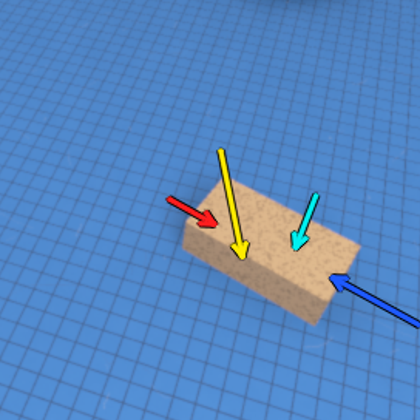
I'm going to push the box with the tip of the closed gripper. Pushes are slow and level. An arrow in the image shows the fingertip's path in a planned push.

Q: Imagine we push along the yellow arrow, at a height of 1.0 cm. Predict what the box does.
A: It slides, and turns counterclockwise by about 45° (seen from above).
